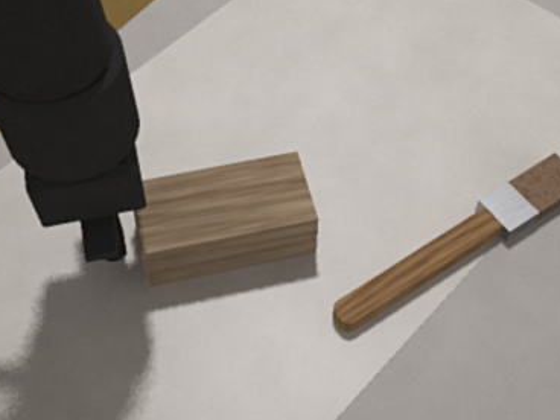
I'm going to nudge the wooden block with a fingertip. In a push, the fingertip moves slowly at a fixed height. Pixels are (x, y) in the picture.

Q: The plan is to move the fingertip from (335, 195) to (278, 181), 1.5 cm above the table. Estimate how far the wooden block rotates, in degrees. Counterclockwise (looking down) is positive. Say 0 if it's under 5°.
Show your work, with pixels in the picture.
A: In the picture, it goes mostly left.
The center of mass is at (224, 218). Projected to the push's height, it's at (224, 223).
The push's line passes above the center of mass.
Pushing left, above the center of mass, turns it counterclockwise.
Answer: 12
